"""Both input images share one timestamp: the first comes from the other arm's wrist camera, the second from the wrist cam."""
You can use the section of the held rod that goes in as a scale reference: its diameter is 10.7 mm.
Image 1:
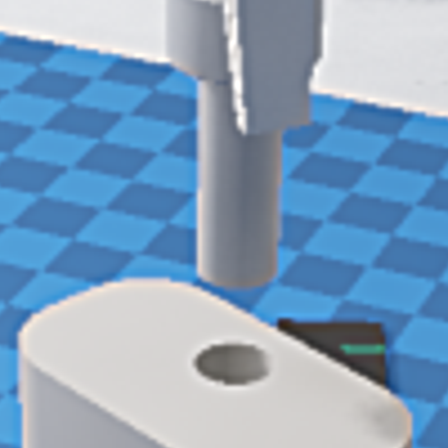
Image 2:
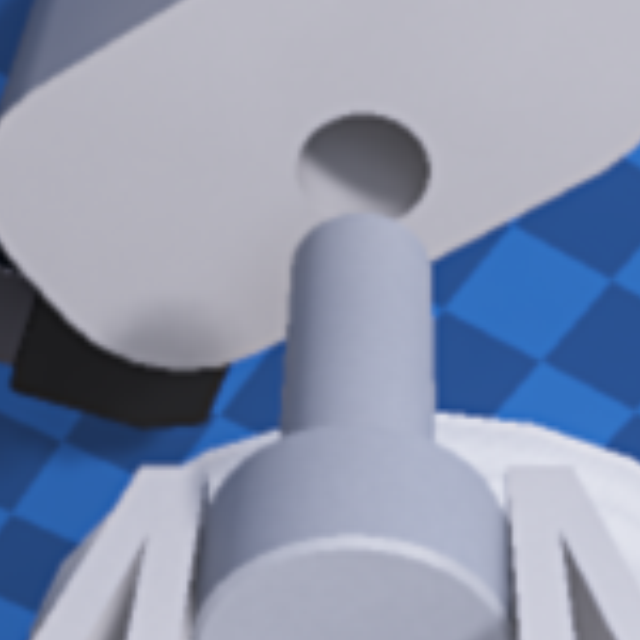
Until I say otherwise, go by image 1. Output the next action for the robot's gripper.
It's lined up and straight, so guide it straight in.
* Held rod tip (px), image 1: (237, 269)
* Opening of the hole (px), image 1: (234, 363)
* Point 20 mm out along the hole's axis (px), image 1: (238, 231)
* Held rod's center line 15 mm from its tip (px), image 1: (240, 165)
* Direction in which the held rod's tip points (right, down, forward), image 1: [-0.02, 0.81, 0.59]
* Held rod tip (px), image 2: (360, 271)
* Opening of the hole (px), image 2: (363, 171)
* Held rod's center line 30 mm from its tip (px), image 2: (355, 539)
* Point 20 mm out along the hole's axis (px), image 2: (359, 314)
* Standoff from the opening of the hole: 14.5 mm
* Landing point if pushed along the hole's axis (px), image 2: (363, 171)
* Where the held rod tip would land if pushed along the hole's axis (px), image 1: (234, 363)
